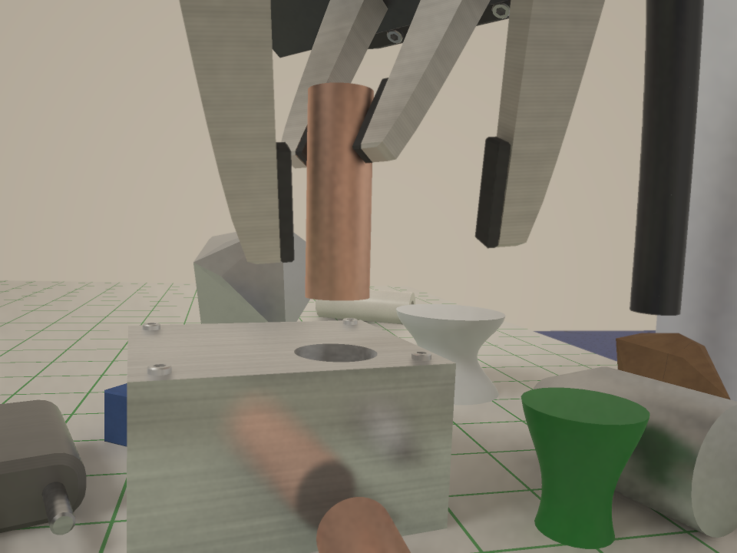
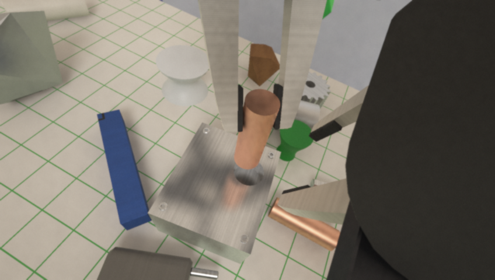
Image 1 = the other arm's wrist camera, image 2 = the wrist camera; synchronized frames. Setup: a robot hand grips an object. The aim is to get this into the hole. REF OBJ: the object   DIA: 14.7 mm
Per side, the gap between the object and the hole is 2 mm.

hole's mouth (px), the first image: (335, 352)
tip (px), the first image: (337, 297)
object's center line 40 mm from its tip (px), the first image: (340, 119)
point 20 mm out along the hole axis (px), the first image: (339, 263)
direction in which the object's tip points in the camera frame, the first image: [-0.02, 1.00, 0.07]
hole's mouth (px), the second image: (248, 171)
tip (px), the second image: (246, 157)
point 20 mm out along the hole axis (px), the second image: (255, 154)
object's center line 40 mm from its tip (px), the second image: (259, 111)
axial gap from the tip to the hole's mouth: 12 mm
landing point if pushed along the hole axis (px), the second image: (243, 167)
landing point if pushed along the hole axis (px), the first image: (335, 348)
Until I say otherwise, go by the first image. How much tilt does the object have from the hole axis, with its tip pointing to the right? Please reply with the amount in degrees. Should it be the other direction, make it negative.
1
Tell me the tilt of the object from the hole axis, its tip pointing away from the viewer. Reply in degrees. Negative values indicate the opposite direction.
-1
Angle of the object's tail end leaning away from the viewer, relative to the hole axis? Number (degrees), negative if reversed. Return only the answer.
1
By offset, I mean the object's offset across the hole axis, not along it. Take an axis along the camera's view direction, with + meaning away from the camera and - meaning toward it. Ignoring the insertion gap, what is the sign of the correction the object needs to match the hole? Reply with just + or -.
-
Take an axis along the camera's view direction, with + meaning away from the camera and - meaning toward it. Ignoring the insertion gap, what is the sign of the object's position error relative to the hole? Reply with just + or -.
+
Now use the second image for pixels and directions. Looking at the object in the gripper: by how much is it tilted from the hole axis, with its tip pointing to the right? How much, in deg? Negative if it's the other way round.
1
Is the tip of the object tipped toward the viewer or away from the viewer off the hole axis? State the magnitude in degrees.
away, 1 degree
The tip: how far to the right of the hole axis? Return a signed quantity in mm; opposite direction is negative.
-4
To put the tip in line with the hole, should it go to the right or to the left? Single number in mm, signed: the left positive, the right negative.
-4
